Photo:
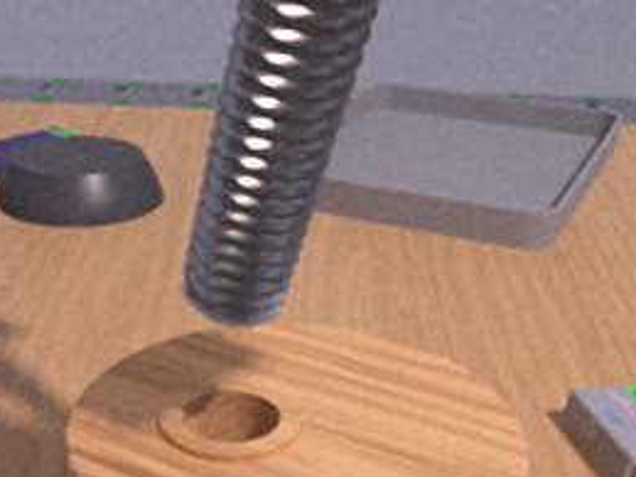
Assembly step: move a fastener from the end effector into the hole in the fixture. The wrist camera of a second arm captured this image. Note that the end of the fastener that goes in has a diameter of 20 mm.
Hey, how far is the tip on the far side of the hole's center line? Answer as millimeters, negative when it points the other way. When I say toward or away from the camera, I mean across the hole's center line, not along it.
1.0
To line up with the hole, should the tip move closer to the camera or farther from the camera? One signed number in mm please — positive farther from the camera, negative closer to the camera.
-1.0
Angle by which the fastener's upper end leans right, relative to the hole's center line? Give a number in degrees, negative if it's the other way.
11
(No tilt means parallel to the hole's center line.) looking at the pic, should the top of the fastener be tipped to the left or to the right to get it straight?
left
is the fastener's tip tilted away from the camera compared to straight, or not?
yes
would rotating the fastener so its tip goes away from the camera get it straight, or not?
no
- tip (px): (231, 294)
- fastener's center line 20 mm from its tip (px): (256, 199)
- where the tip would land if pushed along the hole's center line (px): (229, 413)
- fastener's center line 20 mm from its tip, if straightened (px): (234, 182)
